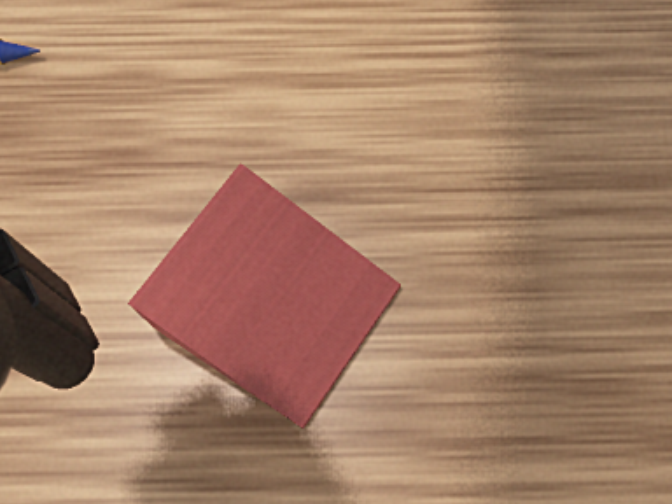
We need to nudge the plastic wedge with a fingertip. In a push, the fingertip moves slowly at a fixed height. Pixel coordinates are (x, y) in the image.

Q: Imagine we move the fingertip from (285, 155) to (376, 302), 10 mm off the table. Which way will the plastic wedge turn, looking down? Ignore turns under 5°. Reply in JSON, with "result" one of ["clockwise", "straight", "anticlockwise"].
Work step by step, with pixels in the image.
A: In the image, it goes mostly down.
The center of mass is at (253, 285).
The push's line passes right of the center of mass.
Pushing down, right of the center of mass, turns it clockwise.
Answer: {"result": "clockwise"}
